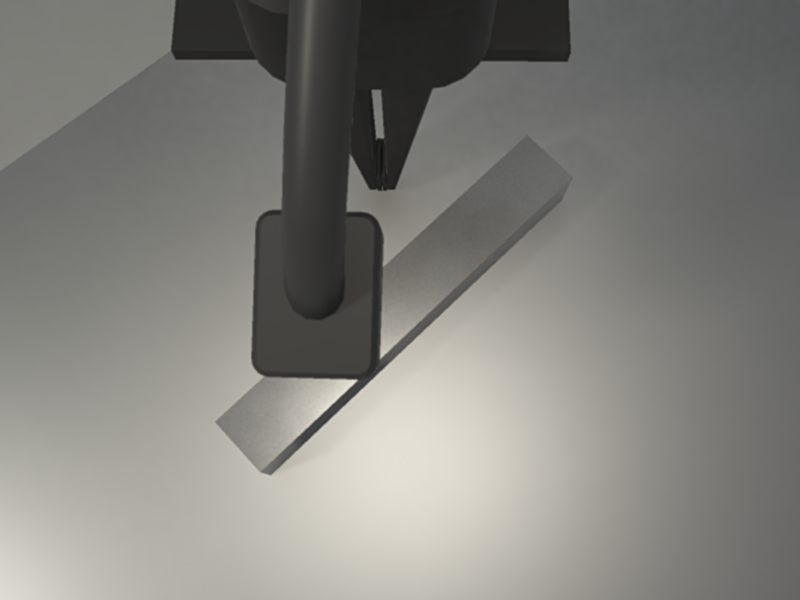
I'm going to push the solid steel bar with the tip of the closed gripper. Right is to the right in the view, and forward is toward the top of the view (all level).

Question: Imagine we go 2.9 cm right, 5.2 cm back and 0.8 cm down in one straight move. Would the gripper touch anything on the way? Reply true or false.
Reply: true
